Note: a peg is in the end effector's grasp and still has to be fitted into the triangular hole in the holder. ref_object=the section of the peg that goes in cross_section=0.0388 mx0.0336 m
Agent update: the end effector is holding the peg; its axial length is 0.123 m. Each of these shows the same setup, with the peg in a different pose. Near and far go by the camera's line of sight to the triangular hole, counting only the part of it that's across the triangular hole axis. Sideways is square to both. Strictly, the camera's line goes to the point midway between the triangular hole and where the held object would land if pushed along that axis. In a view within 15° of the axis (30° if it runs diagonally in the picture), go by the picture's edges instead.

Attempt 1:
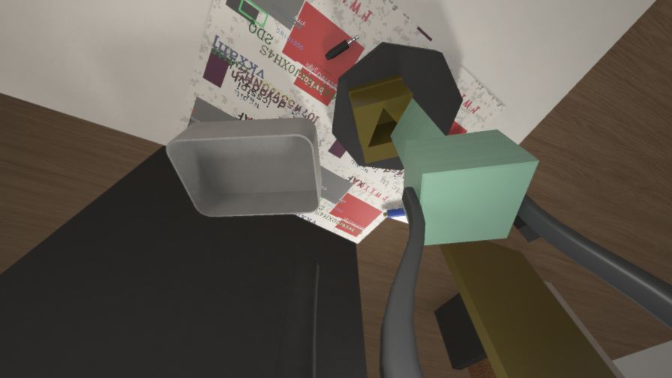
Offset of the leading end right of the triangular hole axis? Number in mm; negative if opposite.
23.6

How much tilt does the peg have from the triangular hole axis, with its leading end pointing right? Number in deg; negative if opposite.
0

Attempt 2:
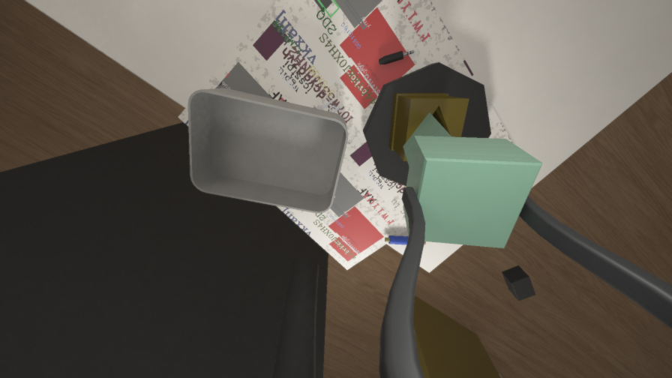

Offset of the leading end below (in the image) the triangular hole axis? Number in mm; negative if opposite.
7.8

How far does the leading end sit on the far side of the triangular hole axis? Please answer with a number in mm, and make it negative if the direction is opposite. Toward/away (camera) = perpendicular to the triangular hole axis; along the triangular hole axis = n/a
-10.2

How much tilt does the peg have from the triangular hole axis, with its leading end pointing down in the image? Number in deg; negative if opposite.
-8

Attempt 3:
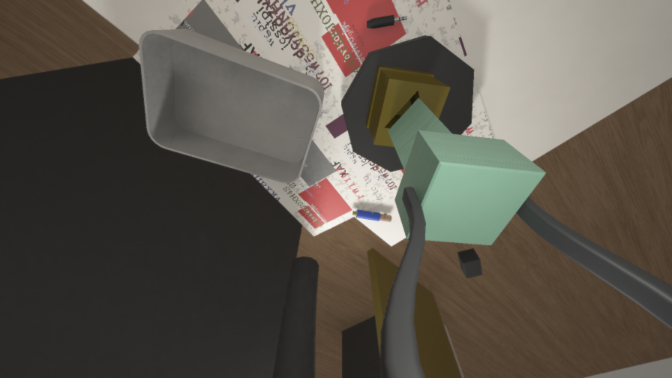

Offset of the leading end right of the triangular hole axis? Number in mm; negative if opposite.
1.0

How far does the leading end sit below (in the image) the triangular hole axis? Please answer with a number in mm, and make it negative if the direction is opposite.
2.8

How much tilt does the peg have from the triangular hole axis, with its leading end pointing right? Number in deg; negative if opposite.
-1

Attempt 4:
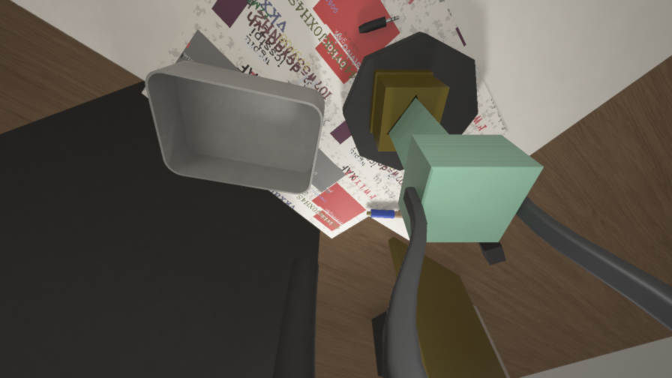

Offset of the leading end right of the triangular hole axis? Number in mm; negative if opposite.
0.0

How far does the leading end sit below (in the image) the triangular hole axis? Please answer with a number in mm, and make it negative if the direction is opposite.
0.0

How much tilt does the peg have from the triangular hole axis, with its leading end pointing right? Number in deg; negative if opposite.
0

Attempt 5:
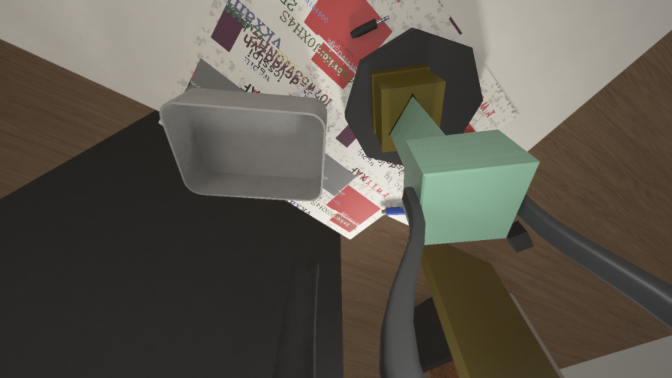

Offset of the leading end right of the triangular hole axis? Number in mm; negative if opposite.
-0.4

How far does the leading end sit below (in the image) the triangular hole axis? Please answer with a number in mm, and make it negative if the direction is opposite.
-0.2

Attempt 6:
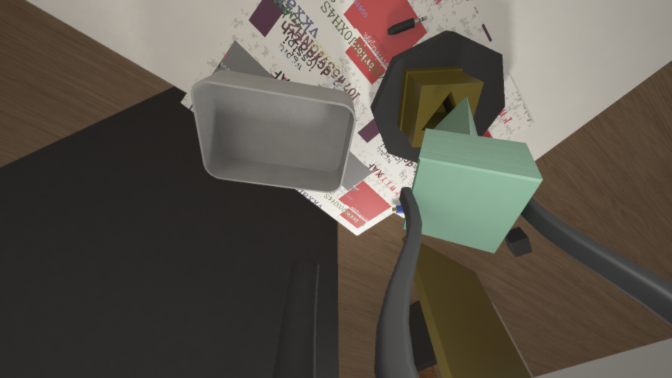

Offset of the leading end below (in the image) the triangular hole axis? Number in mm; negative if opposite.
-5.3

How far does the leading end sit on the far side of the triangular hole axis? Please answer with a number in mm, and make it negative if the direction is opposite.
1.3

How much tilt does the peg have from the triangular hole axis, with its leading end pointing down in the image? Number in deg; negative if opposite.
-15

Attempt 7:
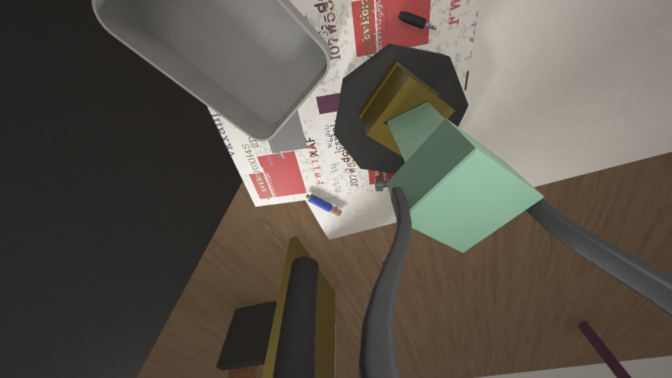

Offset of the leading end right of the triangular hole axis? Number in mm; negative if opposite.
0.6

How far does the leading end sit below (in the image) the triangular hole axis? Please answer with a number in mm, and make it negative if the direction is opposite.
-1.0

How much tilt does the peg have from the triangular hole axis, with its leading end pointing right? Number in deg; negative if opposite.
0

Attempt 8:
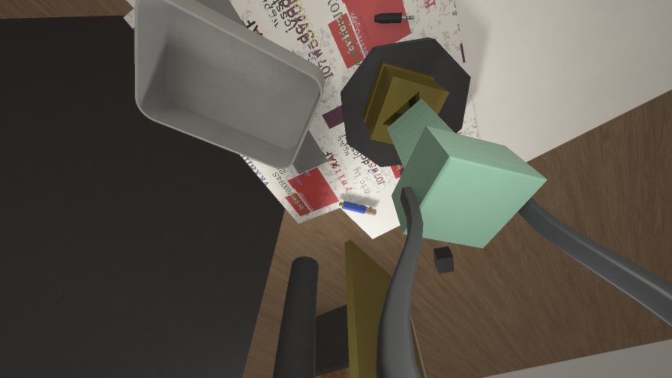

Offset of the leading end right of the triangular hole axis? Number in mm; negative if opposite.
0.1

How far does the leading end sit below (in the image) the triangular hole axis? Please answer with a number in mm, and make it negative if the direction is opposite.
0.5

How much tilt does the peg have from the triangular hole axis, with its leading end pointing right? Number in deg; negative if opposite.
0
